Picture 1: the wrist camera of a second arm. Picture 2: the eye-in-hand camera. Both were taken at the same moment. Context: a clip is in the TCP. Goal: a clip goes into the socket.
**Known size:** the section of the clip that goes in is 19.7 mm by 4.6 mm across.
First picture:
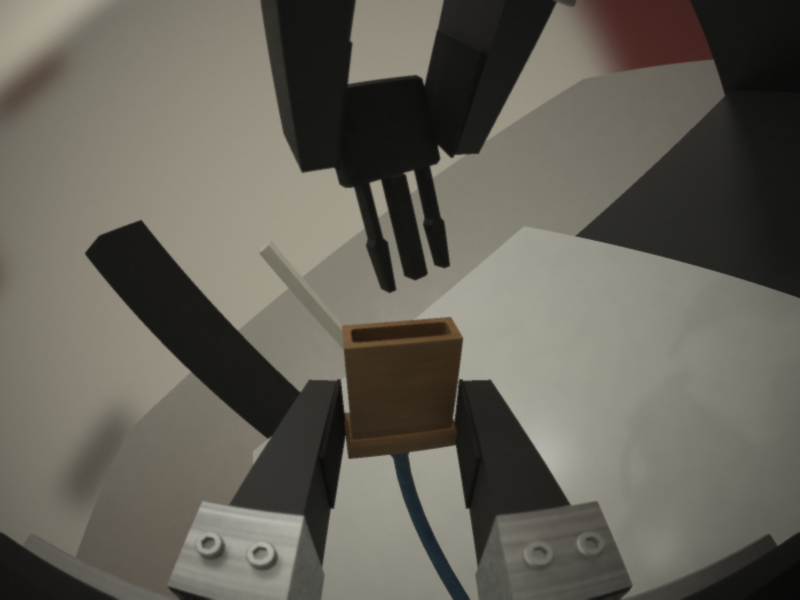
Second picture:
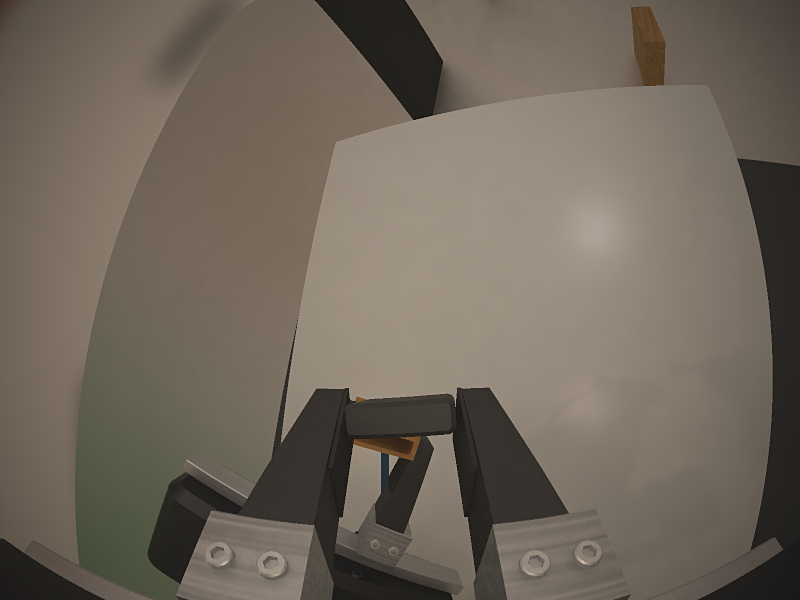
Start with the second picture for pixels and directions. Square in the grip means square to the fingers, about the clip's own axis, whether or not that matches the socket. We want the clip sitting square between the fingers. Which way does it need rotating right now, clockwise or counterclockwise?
It needs rotating clockwise, by 4.0°.
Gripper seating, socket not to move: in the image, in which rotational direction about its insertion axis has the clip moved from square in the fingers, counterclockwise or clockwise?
Counterclockwise
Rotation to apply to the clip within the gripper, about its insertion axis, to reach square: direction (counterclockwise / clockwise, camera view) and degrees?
clockwise, 4.0°
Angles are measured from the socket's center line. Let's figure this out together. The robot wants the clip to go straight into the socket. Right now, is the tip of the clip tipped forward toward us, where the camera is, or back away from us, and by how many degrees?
Back away from us, 10.3 degrees.
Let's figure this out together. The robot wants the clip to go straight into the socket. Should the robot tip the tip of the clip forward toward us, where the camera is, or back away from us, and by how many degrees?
Forward toward us, 10.3 degrees.
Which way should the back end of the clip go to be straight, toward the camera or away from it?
Away from the camera, by 10.3°.
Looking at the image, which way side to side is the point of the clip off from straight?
Right
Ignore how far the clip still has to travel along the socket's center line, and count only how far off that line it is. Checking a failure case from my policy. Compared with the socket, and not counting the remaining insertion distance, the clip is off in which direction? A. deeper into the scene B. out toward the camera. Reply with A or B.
B
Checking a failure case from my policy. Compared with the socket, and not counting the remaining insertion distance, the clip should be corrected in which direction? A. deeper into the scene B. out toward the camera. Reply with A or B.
A
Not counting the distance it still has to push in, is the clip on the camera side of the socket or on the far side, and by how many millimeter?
On the camera side, 11.7 mm.
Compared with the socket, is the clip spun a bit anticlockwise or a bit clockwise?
anticlockwise
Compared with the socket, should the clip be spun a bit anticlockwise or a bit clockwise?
clockwise
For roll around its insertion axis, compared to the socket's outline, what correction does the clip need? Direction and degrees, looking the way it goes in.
Clockwise 21.4°
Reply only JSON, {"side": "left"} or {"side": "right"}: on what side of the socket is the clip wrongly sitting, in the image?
{"side": "right"}
